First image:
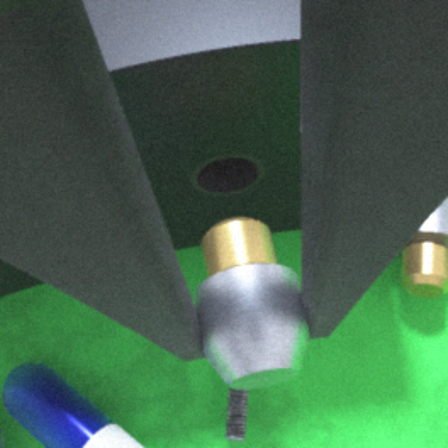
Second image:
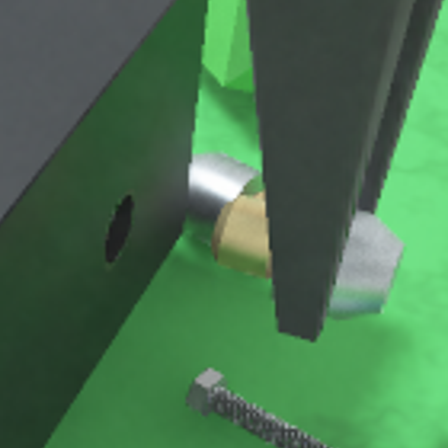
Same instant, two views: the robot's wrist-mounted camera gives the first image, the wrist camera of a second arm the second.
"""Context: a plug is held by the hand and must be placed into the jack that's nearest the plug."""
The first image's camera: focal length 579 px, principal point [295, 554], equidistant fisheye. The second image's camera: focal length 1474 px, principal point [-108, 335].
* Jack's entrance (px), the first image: [227, 175]
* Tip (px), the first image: [234, 229]
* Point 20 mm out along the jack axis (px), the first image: [239, 244]
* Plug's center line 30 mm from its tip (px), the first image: [260, 359]
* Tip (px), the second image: [219, 226]
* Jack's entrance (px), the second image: [119, 229]
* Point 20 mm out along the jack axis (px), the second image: [211, 257]
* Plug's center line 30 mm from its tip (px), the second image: [371, 272]
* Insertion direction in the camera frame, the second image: [-0.87, -0.31, 0.39]
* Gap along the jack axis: 2.1 cm
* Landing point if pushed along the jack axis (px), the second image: [120, 197]
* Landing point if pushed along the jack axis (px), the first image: [221, 154]
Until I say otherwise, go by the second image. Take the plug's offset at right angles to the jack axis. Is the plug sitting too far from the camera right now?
No
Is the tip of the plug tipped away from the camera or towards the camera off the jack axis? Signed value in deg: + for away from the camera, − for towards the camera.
-2
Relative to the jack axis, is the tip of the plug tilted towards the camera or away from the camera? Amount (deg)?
Towards, 2 deg
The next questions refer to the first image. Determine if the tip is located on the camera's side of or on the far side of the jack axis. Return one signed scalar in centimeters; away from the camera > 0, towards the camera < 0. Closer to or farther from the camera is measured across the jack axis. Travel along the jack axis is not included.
-0.9
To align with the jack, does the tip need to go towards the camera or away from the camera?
Away
